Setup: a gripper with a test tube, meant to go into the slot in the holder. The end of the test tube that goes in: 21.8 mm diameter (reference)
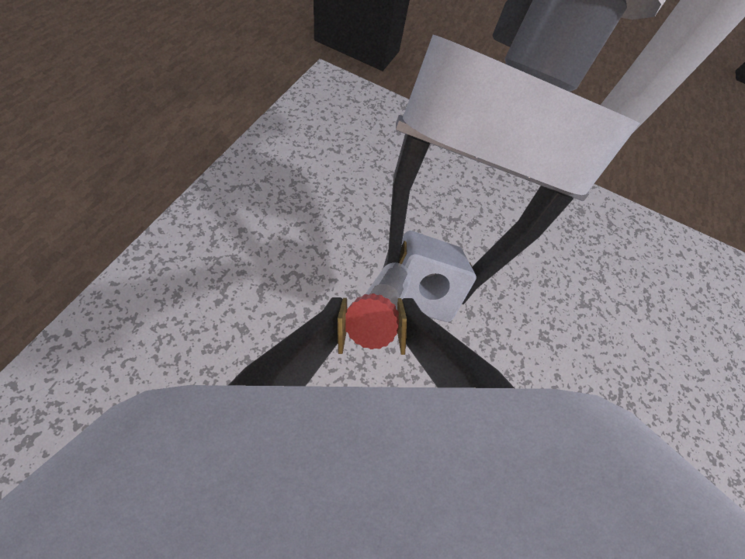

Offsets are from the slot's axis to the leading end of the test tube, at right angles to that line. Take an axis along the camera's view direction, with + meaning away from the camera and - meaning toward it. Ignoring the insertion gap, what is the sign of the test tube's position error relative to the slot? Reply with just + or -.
-

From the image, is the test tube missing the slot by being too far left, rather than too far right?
Yes

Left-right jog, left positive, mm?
-25.7 mm

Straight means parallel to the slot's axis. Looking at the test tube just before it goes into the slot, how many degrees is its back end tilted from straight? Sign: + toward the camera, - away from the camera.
+14°

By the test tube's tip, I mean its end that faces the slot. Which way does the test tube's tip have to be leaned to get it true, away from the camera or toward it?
Toward

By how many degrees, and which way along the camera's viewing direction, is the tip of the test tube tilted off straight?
14° away from the camera

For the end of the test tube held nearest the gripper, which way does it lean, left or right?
left
